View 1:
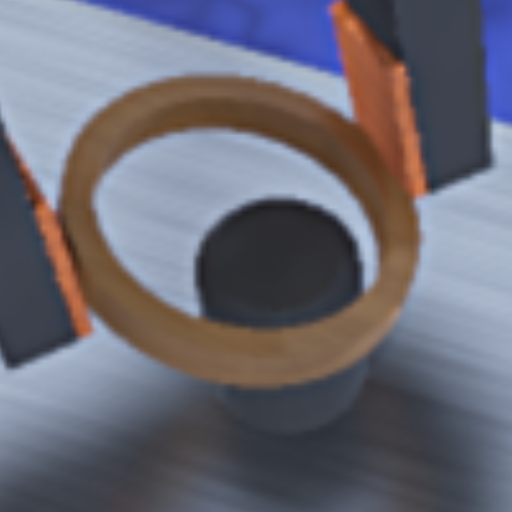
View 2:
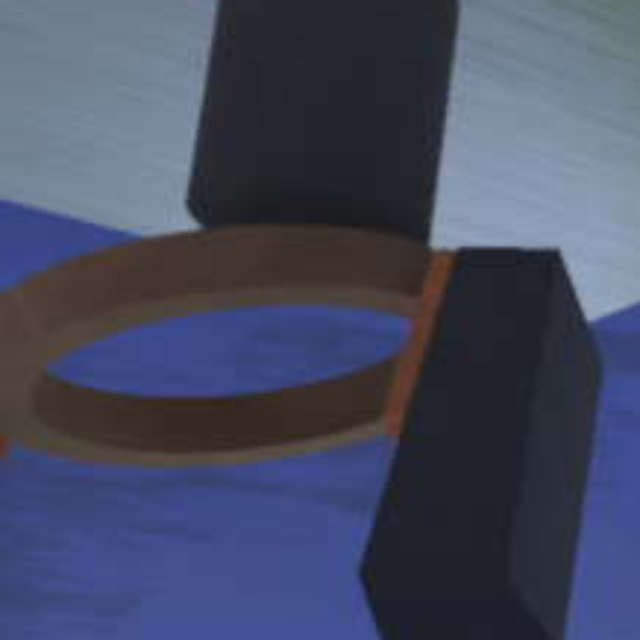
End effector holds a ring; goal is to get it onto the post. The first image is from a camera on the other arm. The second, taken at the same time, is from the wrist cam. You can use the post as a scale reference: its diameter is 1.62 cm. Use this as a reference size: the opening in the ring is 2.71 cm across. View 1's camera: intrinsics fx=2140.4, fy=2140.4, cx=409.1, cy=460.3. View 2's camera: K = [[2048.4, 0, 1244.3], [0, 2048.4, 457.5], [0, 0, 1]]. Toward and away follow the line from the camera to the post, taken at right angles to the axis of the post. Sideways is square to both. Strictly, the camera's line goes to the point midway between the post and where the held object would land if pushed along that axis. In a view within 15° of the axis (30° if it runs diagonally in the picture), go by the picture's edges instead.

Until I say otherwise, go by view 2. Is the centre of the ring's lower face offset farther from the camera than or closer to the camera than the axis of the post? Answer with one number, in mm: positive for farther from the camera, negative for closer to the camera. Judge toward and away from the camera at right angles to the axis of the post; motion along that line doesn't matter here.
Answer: 2
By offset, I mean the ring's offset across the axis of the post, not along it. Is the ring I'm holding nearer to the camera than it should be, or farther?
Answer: It's farther than it should be.
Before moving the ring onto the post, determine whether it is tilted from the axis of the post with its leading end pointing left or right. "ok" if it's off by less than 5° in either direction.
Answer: left
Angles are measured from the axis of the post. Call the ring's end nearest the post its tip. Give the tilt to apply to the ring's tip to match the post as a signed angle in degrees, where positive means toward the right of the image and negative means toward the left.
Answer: +14.6°
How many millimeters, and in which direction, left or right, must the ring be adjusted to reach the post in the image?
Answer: 4 mm, right
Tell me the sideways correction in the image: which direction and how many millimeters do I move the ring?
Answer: Right, 4 mm
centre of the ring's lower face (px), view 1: [235, 241]
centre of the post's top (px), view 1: [277, 256]
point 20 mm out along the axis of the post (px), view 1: [264, 131]
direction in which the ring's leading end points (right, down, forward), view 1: [-0.25, 0.55, 0.80]
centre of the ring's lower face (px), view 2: [240, 325]
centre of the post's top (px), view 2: [306, 250]
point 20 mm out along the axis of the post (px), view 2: [267, 521]
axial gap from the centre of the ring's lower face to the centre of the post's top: 6 mm
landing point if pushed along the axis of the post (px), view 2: [251, 250]
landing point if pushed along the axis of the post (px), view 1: [239, 273]
